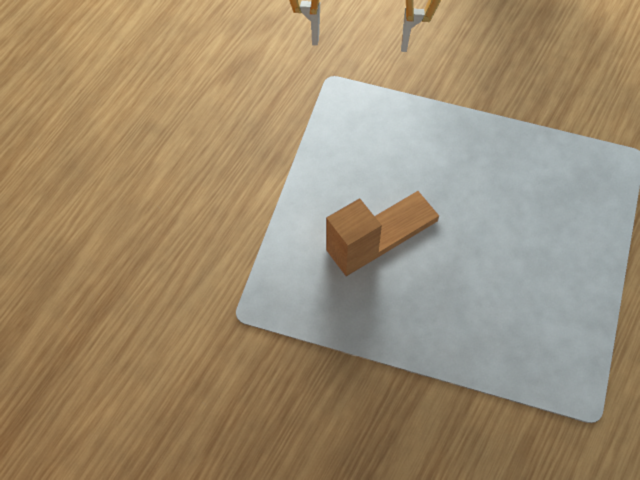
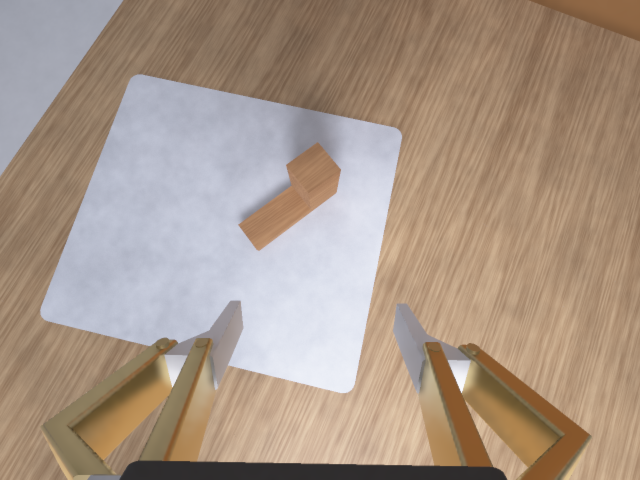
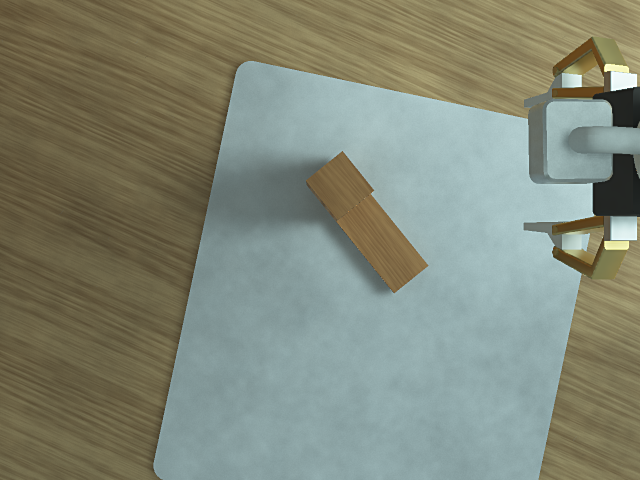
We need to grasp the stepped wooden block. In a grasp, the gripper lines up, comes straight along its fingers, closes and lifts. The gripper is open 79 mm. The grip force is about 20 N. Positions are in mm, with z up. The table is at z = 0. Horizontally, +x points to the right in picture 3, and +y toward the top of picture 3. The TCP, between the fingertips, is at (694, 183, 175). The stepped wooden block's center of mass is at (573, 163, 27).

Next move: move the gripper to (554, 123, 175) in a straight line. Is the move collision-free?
Yes
